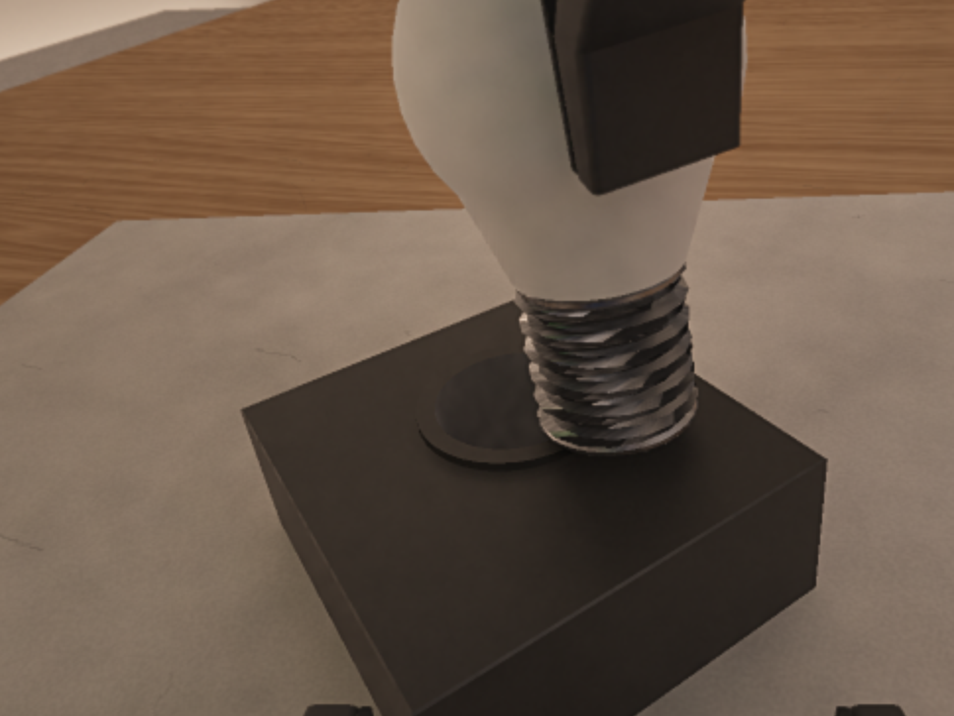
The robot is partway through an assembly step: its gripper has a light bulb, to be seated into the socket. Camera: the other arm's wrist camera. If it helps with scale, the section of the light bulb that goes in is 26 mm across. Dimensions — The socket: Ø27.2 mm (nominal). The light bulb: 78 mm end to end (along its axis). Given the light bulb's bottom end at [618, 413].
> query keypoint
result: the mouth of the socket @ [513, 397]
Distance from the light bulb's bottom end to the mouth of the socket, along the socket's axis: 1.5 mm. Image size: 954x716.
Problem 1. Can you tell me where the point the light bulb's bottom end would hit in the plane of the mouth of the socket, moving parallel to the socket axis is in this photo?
[618, 421]
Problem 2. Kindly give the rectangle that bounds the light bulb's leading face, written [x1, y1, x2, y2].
[545, 376, 692, 456]
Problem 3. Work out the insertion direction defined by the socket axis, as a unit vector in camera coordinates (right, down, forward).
[0.10, 0.86, 0.50]
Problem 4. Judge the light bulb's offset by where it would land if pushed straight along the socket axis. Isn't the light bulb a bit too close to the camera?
Yes
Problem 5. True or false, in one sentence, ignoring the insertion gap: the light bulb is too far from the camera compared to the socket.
False, it is not too far from the camera.
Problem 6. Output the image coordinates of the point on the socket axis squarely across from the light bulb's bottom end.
[512, 389]
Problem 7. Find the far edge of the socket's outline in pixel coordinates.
[512, 353]
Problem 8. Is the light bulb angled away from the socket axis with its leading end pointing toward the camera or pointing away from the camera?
toward
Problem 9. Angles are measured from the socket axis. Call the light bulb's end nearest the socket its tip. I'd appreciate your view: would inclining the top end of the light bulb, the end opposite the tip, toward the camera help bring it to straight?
Yes
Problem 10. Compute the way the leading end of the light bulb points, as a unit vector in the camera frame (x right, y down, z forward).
[0.15, 0.90, 0.41]
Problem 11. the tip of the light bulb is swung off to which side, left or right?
right
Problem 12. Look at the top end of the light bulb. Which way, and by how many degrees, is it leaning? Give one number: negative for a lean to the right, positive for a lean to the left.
+3°
